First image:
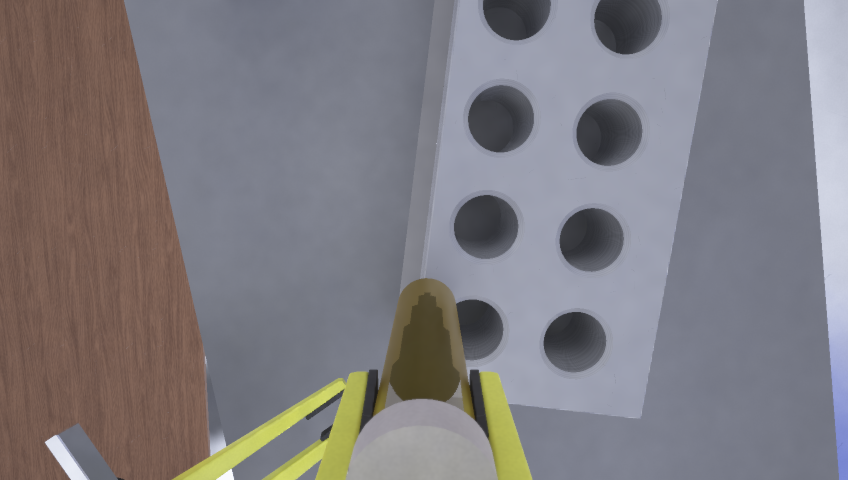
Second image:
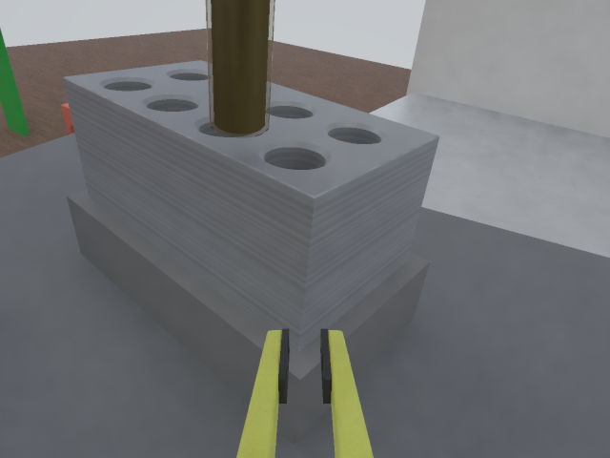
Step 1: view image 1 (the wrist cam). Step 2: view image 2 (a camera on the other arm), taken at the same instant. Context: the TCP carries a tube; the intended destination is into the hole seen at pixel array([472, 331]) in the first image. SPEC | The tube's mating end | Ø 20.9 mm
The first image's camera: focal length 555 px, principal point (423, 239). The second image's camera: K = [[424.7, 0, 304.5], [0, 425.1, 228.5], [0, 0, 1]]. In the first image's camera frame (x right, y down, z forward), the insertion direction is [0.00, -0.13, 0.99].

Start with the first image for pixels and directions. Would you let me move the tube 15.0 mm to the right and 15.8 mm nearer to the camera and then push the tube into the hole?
Not yet. That move goes the wrong way. Move the tube 15.0 mm to the right and 15.8 mm further from the camera. Then slide it straight in.
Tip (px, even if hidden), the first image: (426, 305)
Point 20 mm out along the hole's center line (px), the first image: (477, 348)
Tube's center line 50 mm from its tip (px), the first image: (425, 357)
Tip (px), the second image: (239, 127)
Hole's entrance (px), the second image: (295, 154)
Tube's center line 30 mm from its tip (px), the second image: (240, 36)
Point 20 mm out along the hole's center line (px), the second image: (299, 102)
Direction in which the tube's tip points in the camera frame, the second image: [-0.09, 0.83, 0.56]
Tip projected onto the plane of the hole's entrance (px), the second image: (239, 157)
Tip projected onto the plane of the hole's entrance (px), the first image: (426, 298)
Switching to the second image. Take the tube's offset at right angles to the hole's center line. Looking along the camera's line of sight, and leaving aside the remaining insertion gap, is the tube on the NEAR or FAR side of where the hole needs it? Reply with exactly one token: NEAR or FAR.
NEAR
